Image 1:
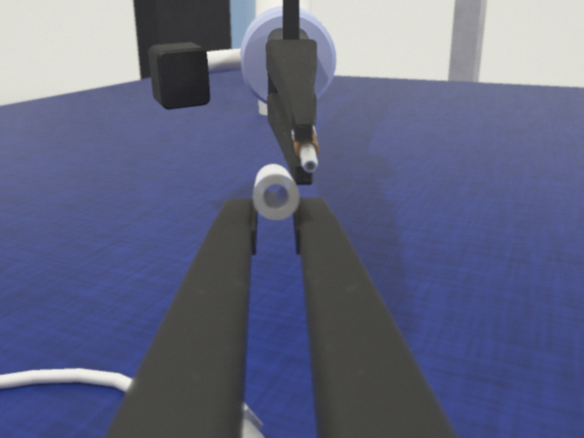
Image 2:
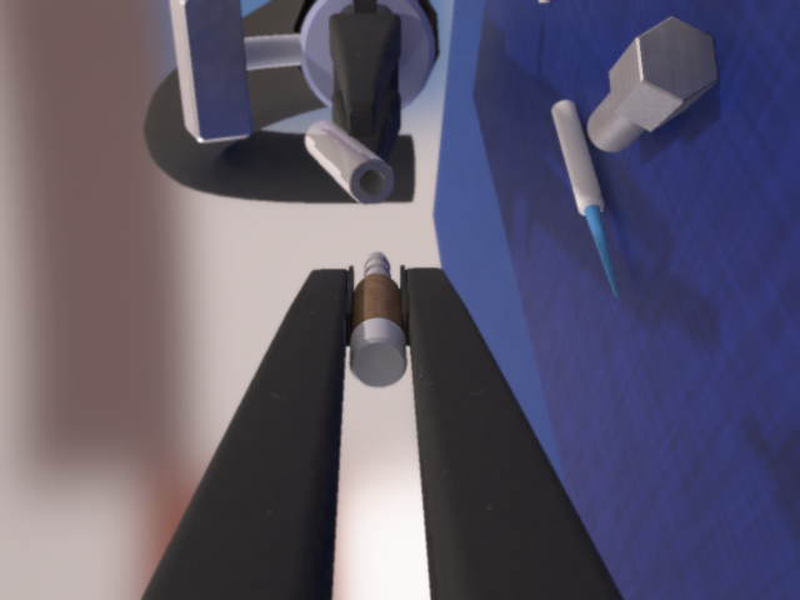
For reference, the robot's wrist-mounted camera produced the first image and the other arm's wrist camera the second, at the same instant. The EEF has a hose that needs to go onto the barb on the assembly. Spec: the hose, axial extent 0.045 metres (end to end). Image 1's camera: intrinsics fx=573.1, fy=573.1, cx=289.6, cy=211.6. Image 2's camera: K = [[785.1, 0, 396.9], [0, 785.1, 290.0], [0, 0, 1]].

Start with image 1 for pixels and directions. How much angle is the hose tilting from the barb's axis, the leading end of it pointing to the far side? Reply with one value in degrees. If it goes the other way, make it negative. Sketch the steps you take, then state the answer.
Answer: Leading end at x=273, y=181
30 mm back along its center line: x=275, y=190
If it were straight, that would be at x=273, y=223
The difference has a component of 30.6 px to the near side
At about 3.66 px/mm, that's 30.6 / 3.66 = 8.4 mm
Its rear end leans asin(8.4 / 30) = 16° that way, so its leading end points to the far side
Answer: 16
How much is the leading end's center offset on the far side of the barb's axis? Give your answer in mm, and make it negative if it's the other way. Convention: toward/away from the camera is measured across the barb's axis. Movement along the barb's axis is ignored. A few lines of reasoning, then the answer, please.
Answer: Image 1: leading end at x=273, y=181, barb at x=310, y=166
Image 2: leading end at x=372, y=182, barb at x=377, y=261
Let g be the gap along the axis, d the offset away from image 1's camera, and s the offset to the right in image 1
s ≈ -12.0 mm
In image 1 it looks 2.3 mm out along the axis: 0.34 g + 0.94 d + 0.09 s = 2.3
In image 2 it looks 17.0 mm out along the axis: 0.37 g - 0.08 d - 0.92 s = 17.0
Solving: g = 15.7 mm, d = -2.1 mm
Answer: -2.1
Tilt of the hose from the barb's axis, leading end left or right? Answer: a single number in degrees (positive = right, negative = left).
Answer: -2
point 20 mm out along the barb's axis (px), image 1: x=314, y=188
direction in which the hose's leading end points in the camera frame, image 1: [-0.04, -0.13, 0.99]
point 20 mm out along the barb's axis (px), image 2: x=376, y=228
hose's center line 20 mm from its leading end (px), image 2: x=348, y=161
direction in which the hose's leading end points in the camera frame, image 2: [0.31, 0.37, -0.88]
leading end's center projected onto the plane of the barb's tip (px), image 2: x=372, y=204
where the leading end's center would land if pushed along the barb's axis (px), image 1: x=273, y=164
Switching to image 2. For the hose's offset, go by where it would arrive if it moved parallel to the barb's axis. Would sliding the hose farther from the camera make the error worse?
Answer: No
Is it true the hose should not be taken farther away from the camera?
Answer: No
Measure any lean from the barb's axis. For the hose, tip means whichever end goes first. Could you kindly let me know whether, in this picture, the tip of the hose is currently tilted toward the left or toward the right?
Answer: The tip is tilted toward the right.
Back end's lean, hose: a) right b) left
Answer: b
